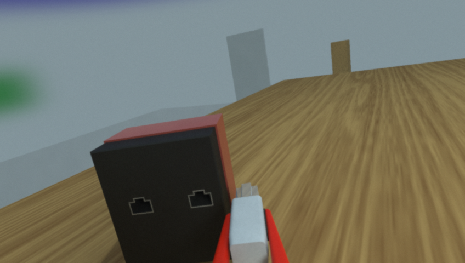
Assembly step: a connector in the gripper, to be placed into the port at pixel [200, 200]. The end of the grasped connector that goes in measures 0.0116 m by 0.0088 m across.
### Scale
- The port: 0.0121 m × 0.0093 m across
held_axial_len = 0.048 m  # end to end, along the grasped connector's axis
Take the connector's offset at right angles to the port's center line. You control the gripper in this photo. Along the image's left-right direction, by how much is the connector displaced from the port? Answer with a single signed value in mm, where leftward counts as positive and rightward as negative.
-24.7 mm
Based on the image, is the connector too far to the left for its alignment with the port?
No
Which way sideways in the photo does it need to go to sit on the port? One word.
left
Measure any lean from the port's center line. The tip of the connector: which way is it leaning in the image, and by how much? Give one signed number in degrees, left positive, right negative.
2°
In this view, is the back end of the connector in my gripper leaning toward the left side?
No
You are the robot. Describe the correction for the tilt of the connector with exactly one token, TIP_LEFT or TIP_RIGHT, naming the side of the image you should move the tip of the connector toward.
TIP_RIGHT
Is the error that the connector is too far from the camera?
No
